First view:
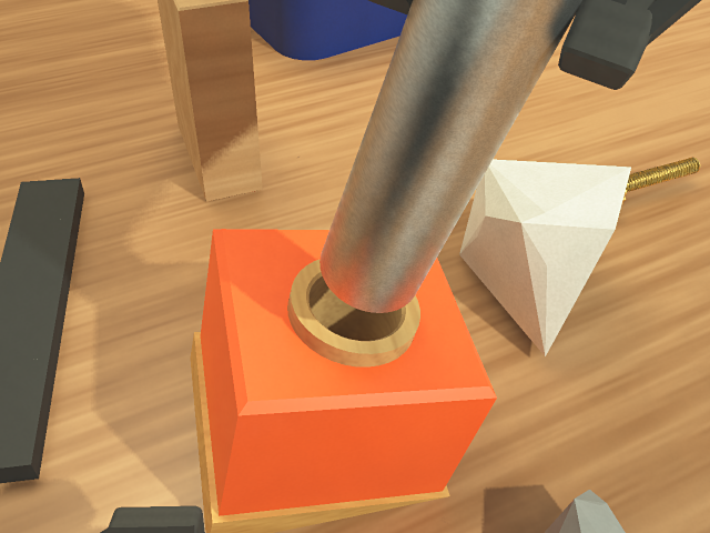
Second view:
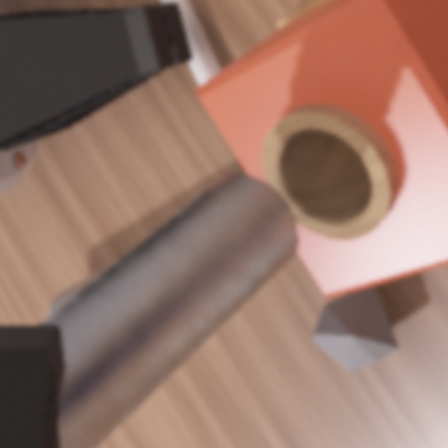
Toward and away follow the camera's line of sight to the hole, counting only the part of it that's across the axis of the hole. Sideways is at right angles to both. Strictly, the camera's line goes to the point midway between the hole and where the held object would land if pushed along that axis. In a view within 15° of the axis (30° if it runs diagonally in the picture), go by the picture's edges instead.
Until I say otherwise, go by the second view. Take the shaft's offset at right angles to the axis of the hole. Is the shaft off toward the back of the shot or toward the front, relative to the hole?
Toward the back
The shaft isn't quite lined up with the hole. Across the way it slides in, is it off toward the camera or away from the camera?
away
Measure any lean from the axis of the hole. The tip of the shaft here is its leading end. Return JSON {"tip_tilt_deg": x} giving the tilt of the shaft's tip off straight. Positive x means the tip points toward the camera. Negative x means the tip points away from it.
{"tip_tilt_deg": 9}
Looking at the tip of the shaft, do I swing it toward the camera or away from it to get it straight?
Away
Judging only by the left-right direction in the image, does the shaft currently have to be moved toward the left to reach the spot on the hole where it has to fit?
No
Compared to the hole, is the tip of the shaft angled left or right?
Right.
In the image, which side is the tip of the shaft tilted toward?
Right
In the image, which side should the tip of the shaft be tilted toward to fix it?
Left
